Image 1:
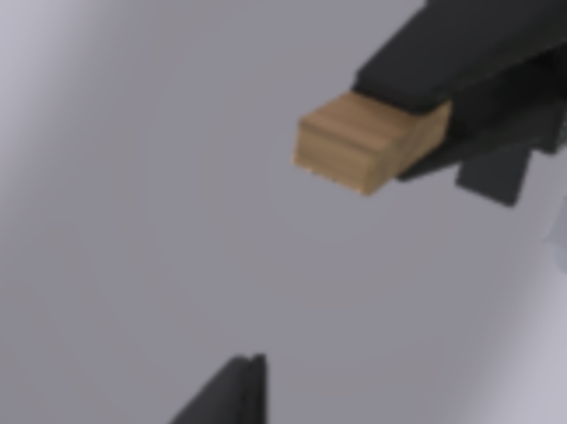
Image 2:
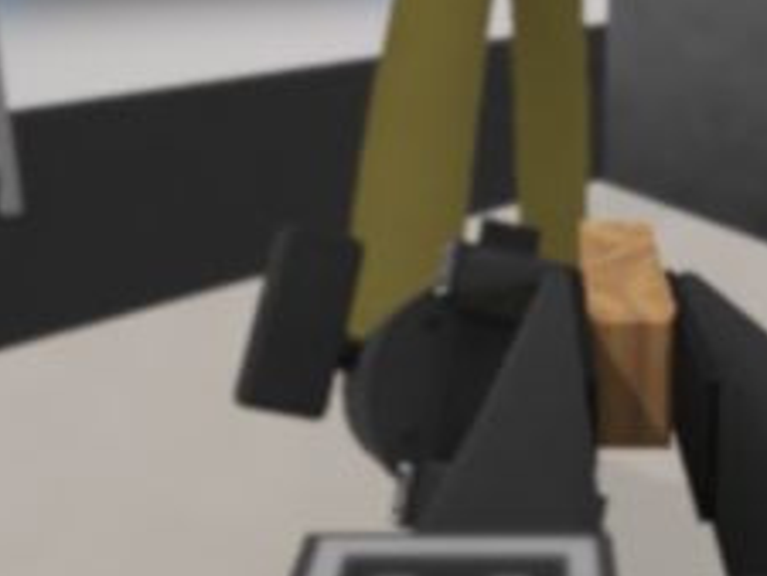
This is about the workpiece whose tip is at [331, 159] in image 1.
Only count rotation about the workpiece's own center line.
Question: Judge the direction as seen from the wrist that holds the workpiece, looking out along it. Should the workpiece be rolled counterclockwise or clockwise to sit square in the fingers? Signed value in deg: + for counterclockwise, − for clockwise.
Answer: 0.0
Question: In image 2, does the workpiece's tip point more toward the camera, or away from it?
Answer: away
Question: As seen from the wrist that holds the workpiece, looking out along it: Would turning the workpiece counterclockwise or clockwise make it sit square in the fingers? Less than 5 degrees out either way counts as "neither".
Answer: neither
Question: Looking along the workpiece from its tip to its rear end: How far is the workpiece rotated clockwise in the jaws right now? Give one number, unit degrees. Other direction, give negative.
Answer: 0.0
